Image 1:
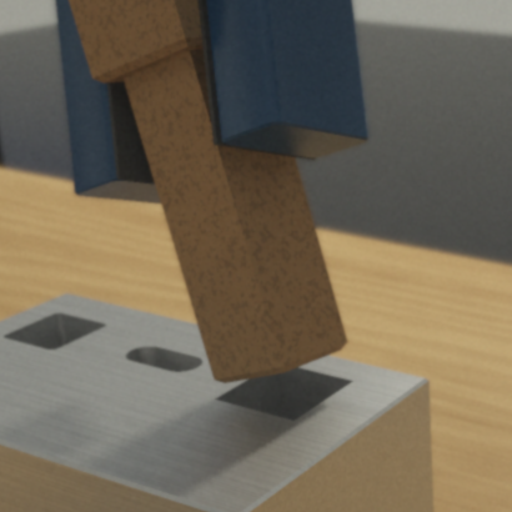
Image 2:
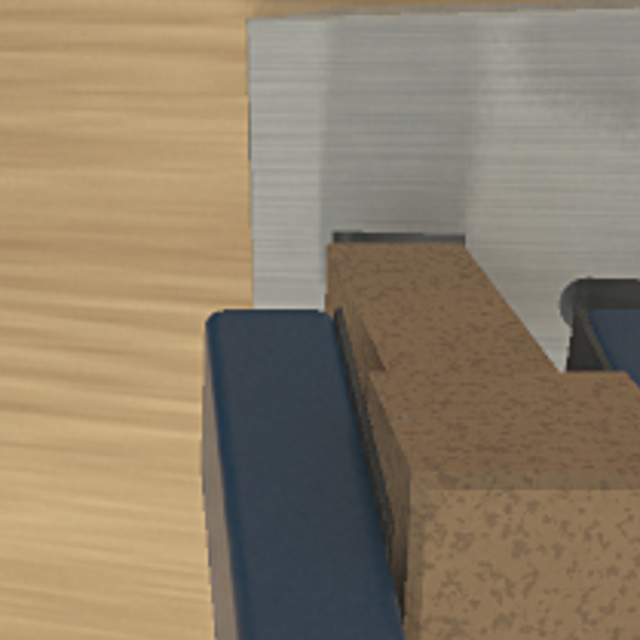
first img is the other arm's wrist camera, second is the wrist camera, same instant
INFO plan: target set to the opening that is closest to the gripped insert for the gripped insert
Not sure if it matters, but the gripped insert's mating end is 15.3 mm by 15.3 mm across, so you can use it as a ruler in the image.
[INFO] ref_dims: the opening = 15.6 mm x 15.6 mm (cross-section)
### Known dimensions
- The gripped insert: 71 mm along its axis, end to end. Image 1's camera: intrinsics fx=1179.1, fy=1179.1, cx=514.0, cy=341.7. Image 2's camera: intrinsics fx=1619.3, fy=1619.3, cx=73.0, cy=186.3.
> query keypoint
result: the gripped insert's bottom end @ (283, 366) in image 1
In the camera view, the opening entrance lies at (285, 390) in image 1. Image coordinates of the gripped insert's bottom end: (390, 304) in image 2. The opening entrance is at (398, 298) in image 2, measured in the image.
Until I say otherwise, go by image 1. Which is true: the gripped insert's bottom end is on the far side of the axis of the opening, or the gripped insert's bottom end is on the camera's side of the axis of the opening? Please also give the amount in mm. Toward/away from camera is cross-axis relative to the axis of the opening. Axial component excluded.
camera's side, 0.1 mm
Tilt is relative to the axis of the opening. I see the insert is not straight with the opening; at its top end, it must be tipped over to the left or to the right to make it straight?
It must be tipped to the right.
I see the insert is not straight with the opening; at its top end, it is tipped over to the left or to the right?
It is tipped to the left.
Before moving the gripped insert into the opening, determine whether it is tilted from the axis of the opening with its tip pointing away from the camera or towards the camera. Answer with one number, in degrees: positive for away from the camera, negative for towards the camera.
-19.2
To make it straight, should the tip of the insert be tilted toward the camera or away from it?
The tip should be tilted 19.2° away from the camera.
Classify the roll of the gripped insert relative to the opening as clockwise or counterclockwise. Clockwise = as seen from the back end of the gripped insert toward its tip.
clockwise
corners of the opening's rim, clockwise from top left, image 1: (214, 399), (277, 362), (353, 381), (294, 420)
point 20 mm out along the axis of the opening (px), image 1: (274, 272)
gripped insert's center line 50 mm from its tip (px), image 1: (192, 54)
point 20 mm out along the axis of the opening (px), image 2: (361, 334)
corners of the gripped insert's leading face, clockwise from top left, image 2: (334, 249), (451, 249), (445, 358), (330, 359)
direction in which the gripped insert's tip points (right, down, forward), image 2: [0.02, -0.25, 0.97]
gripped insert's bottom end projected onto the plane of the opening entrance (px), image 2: (397, 297)
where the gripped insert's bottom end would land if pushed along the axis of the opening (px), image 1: (285, 390)
